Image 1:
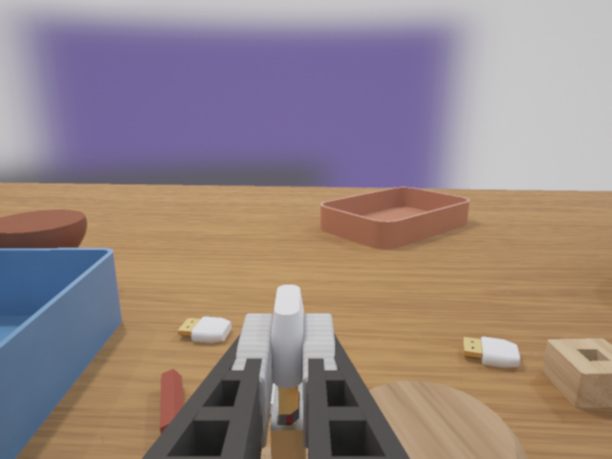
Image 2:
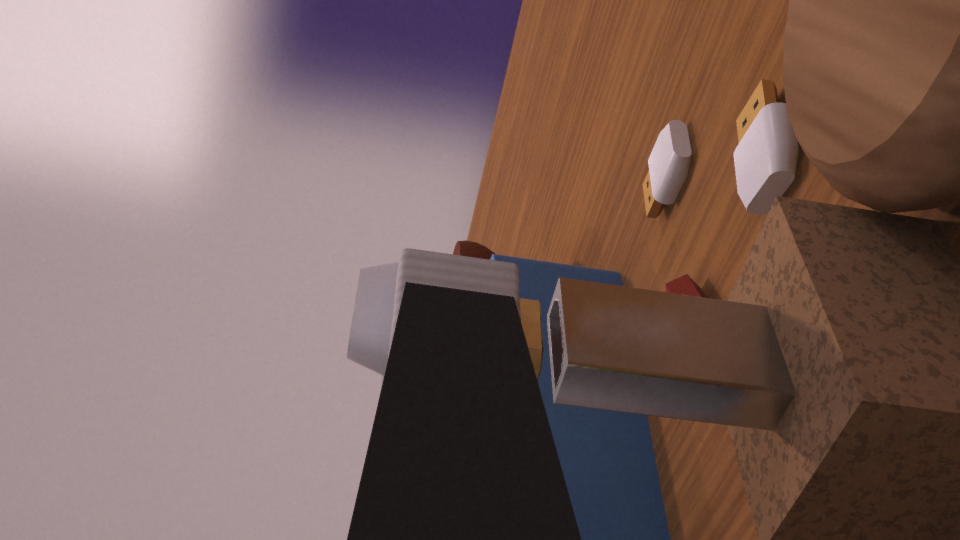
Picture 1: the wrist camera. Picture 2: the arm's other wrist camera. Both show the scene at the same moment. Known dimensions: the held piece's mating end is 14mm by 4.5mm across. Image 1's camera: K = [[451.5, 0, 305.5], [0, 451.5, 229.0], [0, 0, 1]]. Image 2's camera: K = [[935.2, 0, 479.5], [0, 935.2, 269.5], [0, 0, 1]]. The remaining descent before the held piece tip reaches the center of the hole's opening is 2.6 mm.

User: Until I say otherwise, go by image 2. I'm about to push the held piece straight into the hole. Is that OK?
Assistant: Yes. It's lined up and straight, so guide it straight in.
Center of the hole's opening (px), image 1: [289, 404]
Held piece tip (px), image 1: [289, 395]
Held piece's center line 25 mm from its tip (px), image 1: [287, 302]
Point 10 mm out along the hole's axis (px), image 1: [289, 369]
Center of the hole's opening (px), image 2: [556, 338]
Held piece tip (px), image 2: [538, 336]
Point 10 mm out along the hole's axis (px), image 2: [486, 329]
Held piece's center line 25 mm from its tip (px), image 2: [361, 312]
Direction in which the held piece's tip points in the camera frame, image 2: [0.98, 0.14, 0.11]
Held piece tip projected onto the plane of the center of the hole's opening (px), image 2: [556, 338]
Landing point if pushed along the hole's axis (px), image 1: [289, 404]
